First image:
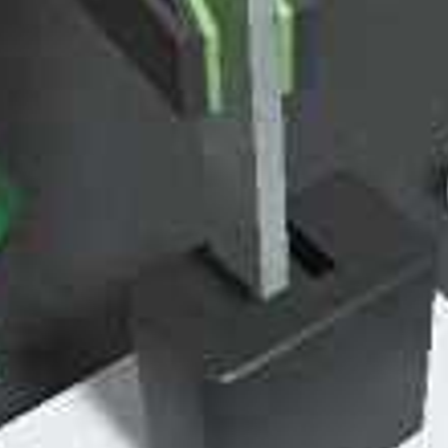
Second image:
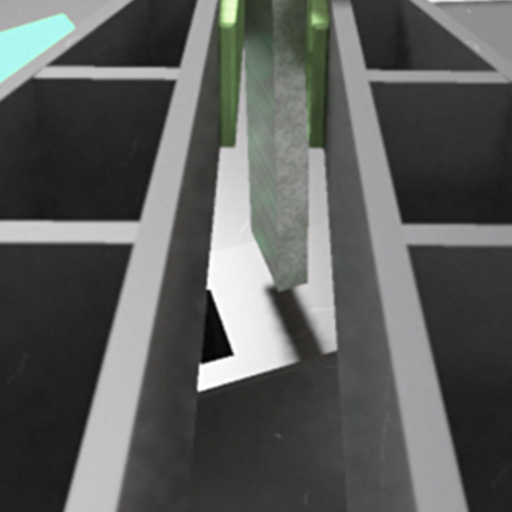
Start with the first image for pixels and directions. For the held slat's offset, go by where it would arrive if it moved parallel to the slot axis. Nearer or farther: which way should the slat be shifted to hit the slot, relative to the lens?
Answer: Farther

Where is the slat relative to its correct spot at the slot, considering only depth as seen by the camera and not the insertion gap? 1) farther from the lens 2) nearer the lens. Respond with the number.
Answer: 2

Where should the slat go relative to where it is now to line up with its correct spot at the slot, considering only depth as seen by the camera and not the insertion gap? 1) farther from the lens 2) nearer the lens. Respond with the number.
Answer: 1

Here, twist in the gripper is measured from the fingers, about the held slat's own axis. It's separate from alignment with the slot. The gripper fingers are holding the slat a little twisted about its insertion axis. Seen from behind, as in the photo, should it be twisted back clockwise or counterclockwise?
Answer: Clockwise

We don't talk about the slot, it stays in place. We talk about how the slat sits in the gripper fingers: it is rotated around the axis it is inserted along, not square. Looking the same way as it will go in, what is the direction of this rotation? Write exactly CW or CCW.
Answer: CCW

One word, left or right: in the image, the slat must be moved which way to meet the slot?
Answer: right

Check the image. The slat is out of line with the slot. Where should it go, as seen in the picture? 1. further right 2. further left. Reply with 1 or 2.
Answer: 1

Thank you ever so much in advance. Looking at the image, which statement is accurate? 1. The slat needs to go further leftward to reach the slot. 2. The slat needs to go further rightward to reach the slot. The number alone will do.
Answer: 2
